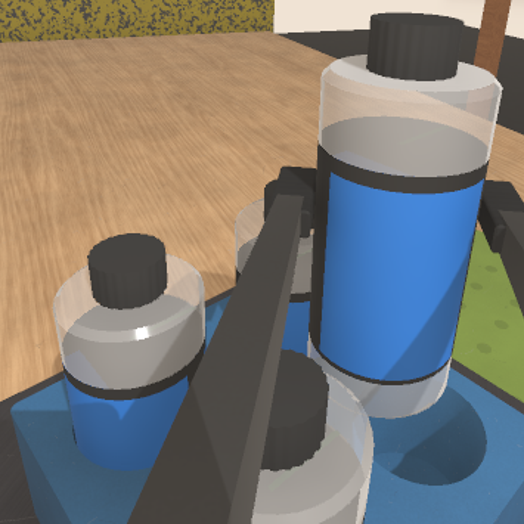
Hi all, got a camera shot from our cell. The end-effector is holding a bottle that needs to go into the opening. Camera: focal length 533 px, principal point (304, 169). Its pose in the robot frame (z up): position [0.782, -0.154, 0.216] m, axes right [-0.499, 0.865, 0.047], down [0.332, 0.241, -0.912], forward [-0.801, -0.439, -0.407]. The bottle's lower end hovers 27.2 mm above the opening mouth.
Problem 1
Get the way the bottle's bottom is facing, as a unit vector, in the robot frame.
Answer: [0.00, 0.01, -1.00]
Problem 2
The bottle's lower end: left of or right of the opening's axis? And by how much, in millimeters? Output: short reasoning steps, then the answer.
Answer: Bottom at (375, 365), opening at (418, 423)
Gap along the axis ≈ 27.2 mm
Pushed straight in, it lands at (367, 429)
Its miss has a component of 50.2 px left
Scale that way ≈ 3.12 px/mm
Offset = 50.2 / 3.12 = 16.1 mm
=> Left, 16.1 mm
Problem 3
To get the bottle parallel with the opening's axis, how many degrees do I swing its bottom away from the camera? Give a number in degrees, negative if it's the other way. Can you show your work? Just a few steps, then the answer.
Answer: Bottom at (375, 365)
50 mm back along its center line: (392, 223)
If it were straight, that would be at (394, 224)
The difference has a component of 0.5 px away from the camera
At about 1.8 px/mm, that's 0.5 / 1.8 = 0.3 mm
Its upper end leans asin(0.3 / 50) = 0° that way
=> 0
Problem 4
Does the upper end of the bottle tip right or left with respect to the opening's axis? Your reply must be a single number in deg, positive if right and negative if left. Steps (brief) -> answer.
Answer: Bottom at (375, 365)
50 mm back along its center line: (392, 223)
If it were straight, that would be at (394, 224)
The difference has a component of 2.4 px left
At about 3.76 px/mm, that's 2.4 / 3.76 = 0.6 mm
Its upper end leans asin(0.6 / 50) = 1° that way, so its bottom points right
=> -1
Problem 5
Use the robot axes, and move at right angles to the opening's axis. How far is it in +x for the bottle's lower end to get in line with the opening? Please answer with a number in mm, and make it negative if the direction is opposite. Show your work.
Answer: Move right ≈ 16.1 mm, along [-0.24, 0.97, 0.00]
Move away from the camera ≈ 7.6 mm, along [-0.97, -0.24, 0.00]
x: 16.1 × -0.24 + 7.6 × -0.97 = -11.2 mm
=> -11.2
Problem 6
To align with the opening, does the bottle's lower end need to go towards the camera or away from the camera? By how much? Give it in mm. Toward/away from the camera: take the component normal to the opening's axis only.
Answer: Away, 7.6 mm
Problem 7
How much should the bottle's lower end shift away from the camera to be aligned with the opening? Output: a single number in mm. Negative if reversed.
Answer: +7.6
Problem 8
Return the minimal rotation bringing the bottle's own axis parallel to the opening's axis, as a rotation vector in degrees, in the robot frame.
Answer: [-1, 0, 0]
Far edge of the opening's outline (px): (424, 376)
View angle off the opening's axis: 43 degrees
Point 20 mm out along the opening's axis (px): (427, 378)
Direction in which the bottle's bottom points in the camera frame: [-0.04, 0.92, 0.40]
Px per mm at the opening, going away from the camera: 2.4
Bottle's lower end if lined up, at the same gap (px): (430, 361)
